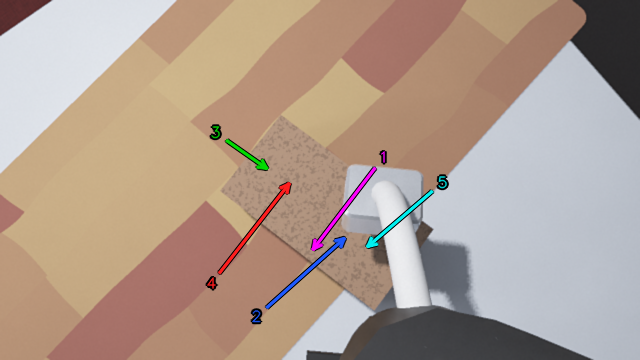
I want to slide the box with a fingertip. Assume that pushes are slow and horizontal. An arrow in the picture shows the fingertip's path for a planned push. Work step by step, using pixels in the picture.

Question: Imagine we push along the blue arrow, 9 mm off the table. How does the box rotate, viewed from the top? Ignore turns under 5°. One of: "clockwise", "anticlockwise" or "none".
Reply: Center of mass: [326, 213]
Path: [267, 307] to [344, 238]
Looking along the push, its line passes 21 mm right of the center of mass.
Pushing on the right turns it counterclockwise.
Answer: anticlockwise
